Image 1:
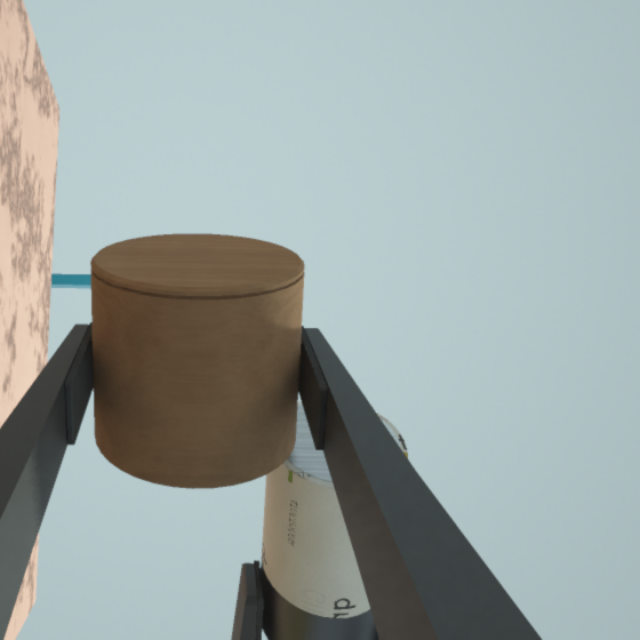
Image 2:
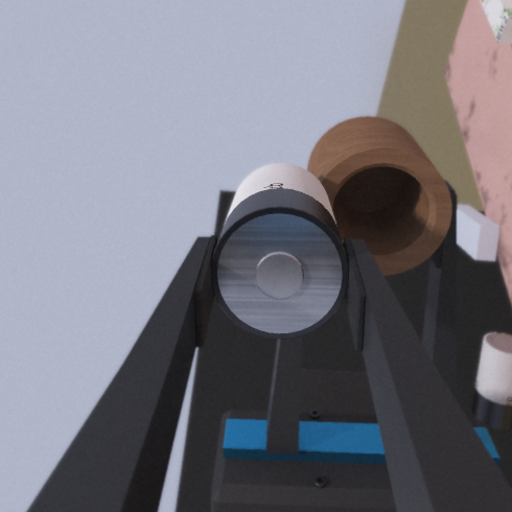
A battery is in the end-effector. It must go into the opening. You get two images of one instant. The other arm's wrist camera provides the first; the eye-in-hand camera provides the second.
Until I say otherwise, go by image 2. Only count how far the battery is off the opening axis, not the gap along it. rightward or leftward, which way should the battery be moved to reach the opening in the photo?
rightward
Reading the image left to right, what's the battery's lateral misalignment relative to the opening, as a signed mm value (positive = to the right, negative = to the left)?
-33 mm
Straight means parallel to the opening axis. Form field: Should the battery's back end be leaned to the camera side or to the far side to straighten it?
The back end should be leaned 9° to the far side.
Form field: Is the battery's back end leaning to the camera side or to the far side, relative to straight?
The back end leans 9° to the camera side.
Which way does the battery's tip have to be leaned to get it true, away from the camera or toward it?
Toward
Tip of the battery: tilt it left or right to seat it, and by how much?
Right by 2°
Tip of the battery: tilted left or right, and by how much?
Left by 2°
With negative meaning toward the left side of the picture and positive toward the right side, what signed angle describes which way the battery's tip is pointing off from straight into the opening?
-2°
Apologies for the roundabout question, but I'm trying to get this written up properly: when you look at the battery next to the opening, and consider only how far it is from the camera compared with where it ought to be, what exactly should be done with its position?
Move it farther from the camera
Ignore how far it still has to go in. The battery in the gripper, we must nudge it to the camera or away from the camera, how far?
Away from the camera, 9 mm.
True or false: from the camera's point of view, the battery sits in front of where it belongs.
True
